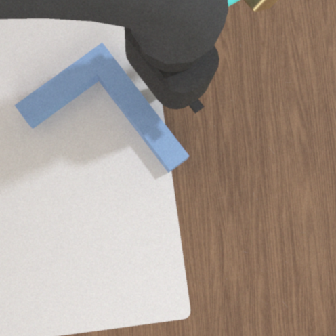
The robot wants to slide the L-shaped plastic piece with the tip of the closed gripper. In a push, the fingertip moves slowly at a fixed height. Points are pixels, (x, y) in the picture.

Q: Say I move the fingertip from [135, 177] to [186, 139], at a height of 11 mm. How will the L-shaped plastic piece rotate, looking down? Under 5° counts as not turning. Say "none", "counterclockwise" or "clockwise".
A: counterclockwise
